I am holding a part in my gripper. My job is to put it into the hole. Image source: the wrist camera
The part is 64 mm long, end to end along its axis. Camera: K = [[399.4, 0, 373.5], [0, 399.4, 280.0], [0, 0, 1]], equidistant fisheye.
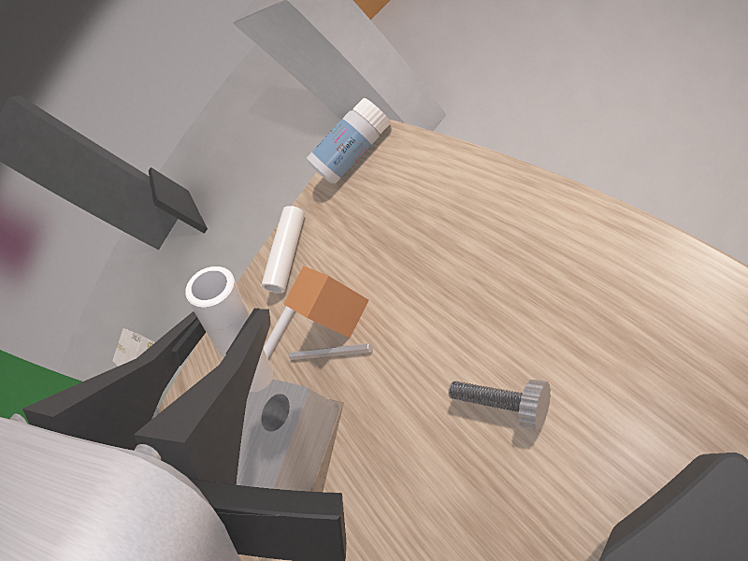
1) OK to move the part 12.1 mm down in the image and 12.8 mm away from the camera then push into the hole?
No. Swing the part's rear end 15° down in the image and 30° away from the camera, pivoting on its leading end. Then make that move, and guide it straight in.
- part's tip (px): x=254, y=374
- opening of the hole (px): x=275, y=412
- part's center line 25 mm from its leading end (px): x=239, y=346
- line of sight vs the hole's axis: 51°
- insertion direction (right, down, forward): [0.55, 0.54, 0.64]
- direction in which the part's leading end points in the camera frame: [0.00, 0.65, 0.76]
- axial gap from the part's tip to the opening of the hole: 30.6 mm
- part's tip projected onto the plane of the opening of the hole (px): x=299, y=398
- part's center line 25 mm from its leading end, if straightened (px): x=212, y=350
